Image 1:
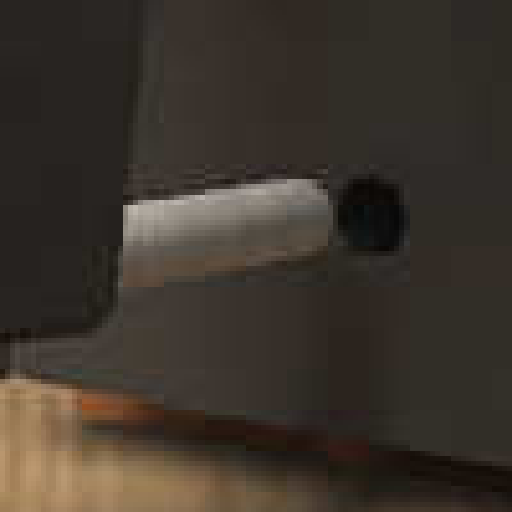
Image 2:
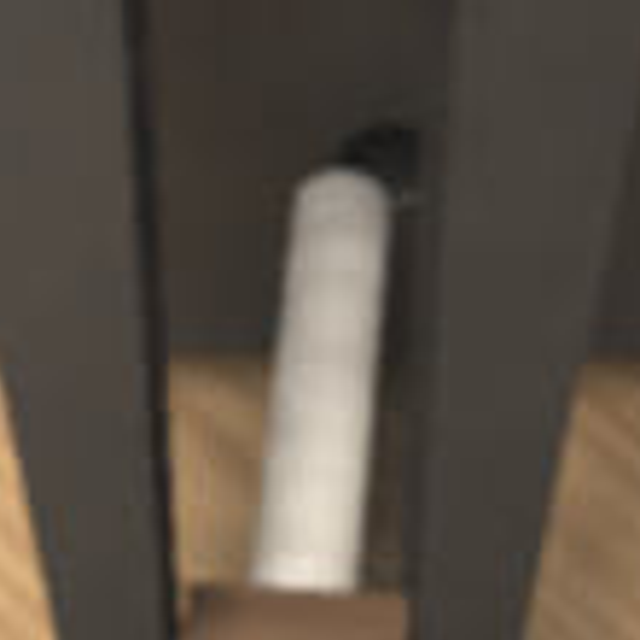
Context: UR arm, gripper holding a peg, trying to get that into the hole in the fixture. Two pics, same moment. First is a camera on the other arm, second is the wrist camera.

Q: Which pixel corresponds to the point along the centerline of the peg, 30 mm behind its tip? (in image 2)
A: [310, 521]
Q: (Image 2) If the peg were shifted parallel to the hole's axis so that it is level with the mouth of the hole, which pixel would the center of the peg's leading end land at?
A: [342, 161]
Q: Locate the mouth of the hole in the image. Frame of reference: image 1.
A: [369, 218]
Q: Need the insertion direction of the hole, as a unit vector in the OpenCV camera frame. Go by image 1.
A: [0.51, -0.06, 0.86]
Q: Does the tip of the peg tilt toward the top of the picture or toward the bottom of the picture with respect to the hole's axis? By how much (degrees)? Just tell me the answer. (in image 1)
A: Up, 1°
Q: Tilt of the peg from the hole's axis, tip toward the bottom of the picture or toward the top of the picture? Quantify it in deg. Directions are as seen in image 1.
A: Up, 1°
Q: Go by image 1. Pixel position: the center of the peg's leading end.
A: [309, 215]
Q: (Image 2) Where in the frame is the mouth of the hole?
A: [389, 165]
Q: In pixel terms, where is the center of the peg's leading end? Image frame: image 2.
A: [343, 199]
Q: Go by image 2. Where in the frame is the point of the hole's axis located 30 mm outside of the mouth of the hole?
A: [400, 467]
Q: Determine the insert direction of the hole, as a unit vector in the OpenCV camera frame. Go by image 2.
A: [0.00, -0.85, 0.52]
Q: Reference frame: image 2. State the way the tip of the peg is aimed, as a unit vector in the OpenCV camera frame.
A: [0.08, -0.87, 0.49]
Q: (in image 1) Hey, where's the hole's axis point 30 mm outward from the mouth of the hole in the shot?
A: [146, 255]
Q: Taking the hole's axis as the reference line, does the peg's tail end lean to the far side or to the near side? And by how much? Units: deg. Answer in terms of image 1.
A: Far side, 5°
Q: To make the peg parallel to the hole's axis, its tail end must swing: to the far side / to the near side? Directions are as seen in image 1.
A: Near side
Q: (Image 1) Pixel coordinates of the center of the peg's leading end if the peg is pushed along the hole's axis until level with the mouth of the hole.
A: [337, 210]
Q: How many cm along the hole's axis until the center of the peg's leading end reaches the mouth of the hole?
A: 0.42 cm
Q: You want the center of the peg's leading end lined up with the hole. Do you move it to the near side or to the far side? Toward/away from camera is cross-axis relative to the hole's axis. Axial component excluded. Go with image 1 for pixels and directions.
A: Near side
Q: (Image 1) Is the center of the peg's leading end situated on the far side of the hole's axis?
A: Yes
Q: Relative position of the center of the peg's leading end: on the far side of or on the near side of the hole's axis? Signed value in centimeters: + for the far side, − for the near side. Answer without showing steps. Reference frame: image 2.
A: -0.05
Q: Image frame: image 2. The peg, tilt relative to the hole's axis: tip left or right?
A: Right
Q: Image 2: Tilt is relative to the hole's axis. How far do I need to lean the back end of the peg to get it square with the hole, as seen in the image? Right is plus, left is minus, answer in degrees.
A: 5°
